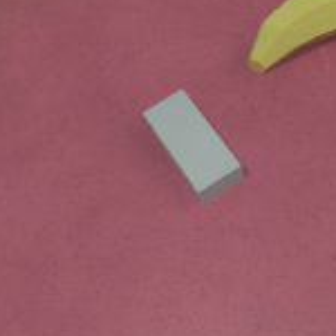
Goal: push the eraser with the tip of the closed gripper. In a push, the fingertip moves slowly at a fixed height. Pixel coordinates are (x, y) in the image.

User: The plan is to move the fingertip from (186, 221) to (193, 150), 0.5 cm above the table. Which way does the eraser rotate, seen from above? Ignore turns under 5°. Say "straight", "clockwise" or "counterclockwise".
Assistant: counterclockwise
